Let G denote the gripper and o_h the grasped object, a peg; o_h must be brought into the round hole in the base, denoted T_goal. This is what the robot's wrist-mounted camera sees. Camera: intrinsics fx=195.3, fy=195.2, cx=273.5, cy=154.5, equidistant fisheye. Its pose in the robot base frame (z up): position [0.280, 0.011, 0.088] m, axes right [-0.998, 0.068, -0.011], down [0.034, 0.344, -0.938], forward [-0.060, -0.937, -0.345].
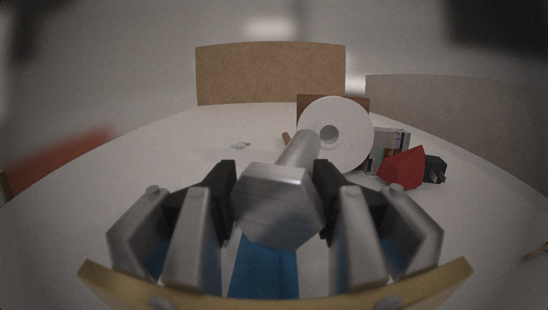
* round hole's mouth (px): (329, 134)
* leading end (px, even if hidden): (306, 142)
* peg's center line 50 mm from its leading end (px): (286, 186)
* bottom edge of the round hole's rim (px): (328, 144)
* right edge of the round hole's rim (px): (338, 135)
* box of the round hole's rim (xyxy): [319, 125, 339, 144]
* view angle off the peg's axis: 22°
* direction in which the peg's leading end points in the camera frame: [0.31, -0.39, 0.87]

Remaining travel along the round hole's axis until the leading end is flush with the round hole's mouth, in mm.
Hard to tell at this size: about 47 to 66 mm. A closer look would help.

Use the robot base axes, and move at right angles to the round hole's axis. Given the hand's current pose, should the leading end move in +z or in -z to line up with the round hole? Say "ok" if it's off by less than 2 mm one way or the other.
-z

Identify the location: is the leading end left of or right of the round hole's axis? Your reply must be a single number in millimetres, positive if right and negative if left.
-24.8

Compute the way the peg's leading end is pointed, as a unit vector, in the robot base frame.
[-0.37, -0.93, 0.07]

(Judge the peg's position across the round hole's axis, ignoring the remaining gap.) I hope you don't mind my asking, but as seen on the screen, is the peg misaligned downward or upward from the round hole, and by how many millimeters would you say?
Upward, 9.4 mm

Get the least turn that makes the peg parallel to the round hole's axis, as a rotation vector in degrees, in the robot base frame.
[4, -1, 12]

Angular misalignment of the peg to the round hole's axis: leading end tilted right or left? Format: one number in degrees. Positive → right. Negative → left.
12

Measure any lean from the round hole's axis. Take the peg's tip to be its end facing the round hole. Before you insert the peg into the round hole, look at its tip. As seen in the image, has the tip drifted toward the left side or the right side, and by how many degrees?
The right side, 12 degrees

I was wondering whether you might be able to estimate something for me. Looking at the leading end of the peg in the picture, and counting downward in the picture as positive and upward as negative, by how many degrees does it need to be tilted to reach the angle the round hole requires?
+4°

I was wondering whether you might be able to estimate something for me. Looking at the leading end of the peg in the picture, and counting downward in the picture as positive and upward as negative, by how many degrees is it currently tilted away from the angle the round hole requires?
-4°

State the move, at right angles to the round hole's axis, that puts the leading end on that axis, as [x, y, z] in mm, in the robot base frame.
[-24.3, 4.2, -9.7]

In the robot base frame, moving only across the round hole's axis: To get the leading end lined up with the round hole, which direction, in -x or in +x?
-x
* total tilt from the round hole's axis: 12°
